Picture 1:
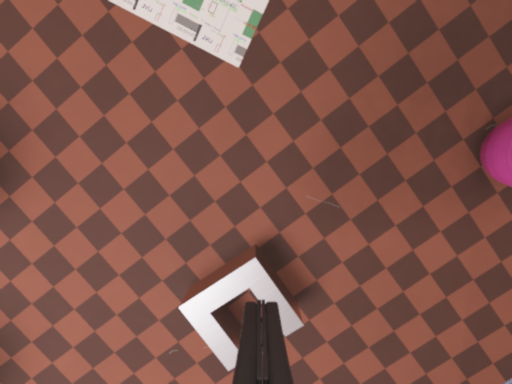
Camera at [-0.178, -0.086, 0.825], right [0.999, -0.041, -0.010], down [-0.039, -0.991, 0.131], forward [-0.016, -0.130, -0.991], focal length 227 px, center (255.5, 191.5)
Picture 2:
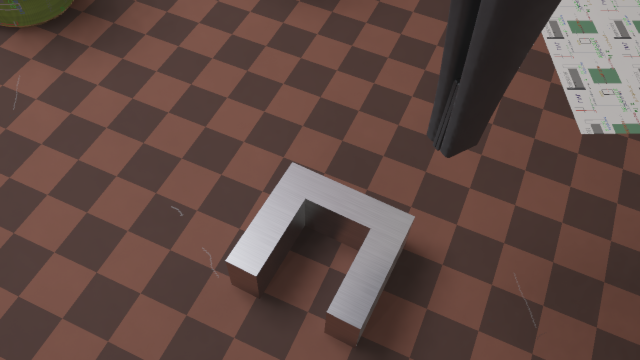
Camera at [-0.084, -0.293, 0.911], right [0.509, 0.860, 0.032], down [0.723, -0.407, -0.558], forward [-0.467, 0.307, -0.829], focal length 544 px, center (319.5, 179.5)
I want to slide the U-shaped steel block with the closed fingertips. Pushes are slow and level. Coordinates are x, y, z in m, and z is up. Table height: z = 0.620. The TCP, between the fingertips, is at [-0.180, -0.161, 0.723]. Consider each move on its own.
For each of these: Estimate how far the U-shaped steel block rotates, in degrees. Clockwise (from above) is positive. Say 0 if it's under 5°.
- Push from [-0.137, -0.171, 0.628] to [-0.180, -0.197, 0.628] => 0
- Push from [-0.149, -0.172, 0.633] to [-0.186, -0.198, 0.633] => 0
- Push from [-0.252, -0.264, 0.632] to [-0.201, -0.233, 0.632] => -20
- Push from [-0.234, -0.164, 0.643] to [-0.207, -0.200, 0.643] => 0
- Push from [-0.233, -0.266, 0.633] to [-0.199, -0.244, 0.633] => -23
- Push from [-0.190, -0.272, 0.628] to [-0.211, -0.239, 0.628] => 21
